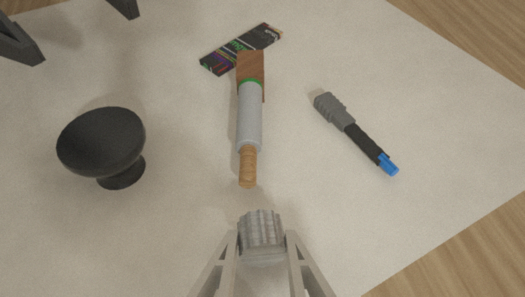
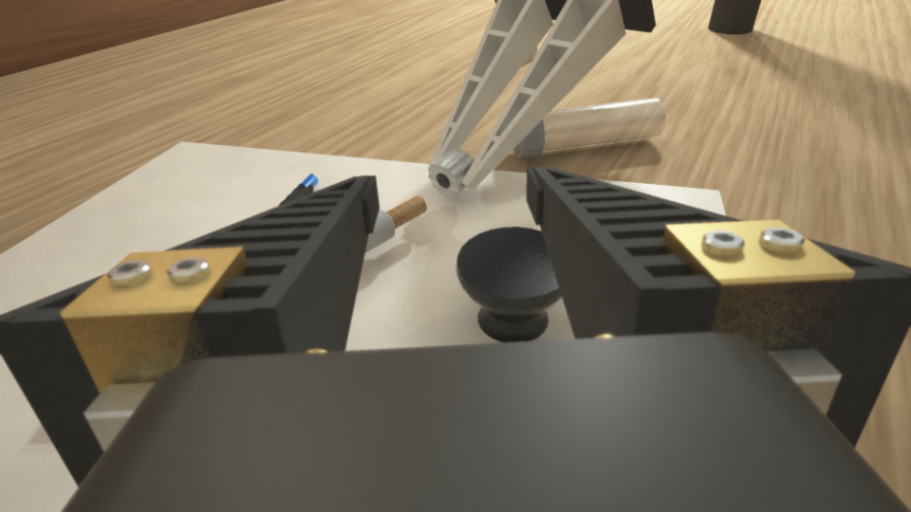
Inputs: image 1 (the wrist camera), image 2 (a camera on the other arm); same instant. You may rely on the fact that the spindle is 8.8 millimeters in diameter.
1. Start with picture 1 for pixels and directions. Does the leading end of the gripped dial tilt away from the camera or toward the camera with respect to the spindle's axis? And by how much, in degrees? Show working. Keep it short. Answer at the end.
If it were straight, the gripped dial would be seen about 64° from end-on
It's seen about 57° from end-on
Its tail end leans 64 - 57 = 7° toward the camera, so its leading end points away from the camera
Final answer: 7 deg away
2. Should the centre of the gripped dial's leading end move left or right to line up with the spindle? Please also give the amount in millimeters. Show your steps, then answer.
Leading end at [259, 222], spindle at [247, 184]
Gap along the axis ≈ 20.8 mm
Pushed straight on, it lands at [259, 182]
Its miss has a component of 12.1 px right
Scale that way ≈ 2.07 px/mm
Offset = 12.1 / 2.07 = 5.8 mm
Final answer: 5.8 mm left
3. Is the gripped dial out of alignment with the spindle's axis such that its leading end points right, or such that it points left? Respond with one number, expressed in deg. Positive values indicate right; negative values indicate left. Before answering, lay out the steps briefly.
Leading end at [259, 222]
10 mm back along its center line: [261, 242]
If it were straight, that would be at [259, 243]
The difference has a component of 2.4 px right
At about 2.35 px/mm, that's 2.4 / 2.35 = 1.0 mm
Its tail end leans asin(1.0 / 10) = 6° that way, so its leading end points left
Final answer: -6
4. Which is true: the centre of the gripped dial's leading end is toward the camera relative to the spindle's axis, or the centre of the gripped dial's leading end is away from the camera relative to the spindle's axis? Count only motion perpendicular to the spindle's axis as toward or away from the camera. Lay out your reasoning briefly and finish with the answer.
Picture 1: leading end at [259, 222], spindle at [247, 184]
Picture 2: leading end at [443, 180], spindle at [421, 203]
Let g be the gap along the axis, d the offset away from picture 1's camera, and s the offset to the right in picture 1
s ≈ 5.8 mm
In picture 1 it looks 16.6 mm out along the axis: 0.85 g + 0.53 d - 0.01 s = 16.6
In picture 2 it looks 15.3 mm out along the axis: 0.83 g - 0.32 d - 0.45 s = 15.3
Solving: g = 20.8 mm, d = -2.0 mm
Final answer: toward
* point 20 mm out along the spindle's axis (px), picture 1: [246, 222]
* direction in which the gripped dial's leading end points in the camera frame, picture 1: [-0.11, -0.70, 0.71]
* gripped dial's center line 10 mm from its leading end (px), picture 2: [455, 170]
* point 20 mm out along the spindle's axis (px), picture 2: [450, 187]
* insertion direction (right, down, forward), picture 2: [-0.69, 0.46, -0.55]
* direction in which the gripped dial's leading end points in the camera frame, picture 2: [-0.60, 0.60, -0.53]
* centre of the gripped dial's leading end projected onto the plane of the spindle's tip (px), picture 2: [412, 197]
